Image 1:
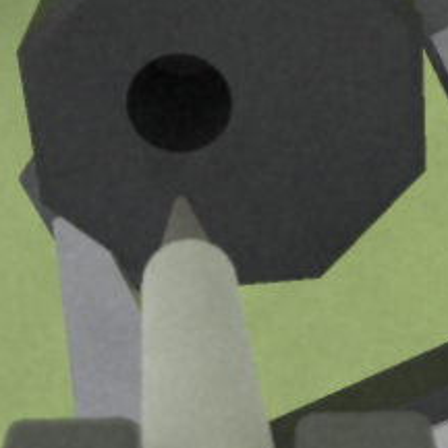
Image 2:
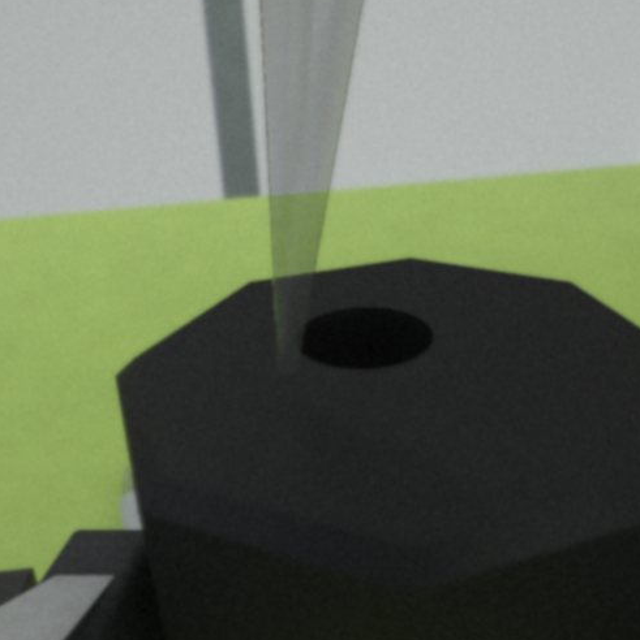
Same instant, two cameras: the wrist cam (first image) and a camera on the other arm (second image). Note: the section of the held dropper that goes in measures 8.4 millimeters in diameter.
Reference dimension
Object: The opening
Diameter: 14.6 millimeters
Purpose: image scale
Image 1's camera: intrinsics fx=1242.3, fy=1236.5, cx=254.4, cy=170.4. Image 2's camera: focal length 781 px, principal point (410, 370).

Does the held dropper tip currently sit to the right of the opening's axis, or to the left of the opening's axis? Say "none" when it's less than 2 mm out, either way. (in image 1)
none

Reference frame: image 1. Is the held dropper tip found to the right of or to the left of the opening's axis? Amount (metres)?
right, 0.0009 m

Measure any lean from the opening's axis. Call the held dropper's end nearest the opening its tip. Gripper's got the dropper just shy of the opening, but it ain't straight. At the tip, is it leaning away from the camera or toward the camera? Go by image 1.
Away

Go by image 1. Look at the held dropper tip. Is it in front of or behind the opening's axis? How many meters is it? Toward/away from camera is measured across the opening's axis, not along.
behind, 0.0136 m

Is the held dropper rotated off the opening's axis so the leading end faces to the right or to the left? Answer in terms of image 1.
left

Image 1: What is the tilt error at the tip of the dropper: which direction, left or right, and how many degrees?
Left, 2°
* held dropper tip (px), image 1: (180, 202)
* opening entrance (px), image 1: (179, 103)
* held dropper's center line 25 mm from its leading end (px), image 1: (186, 258)
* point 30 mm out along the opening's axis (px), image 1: (173, 194)
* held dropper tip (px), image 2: (287, 369)
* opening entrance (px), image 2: (364, 335)
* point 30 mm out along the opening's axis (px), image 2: (354, 27)
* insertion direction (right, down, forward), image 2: [0.00, 0.87, 0.49]
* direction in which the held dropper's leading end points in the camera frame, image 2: [-0.12, 0.92, 0.38]
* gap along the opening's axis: 0.0027 m
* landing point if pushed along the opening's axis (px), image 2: (289, 395)
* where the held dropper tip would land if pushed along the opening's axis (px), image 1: (181, 194)

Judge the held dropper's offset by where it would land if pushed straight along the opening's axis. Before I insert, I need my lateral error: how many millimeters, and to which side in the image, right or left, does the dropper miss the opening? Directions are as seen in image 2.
7.6 mm, left

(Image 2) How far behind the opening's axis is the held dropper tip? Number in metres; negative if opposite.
-0.0113

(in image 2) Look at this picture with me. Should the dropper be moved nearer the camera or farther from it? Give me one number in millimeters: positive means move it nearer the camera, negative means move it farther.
-11.3 mm
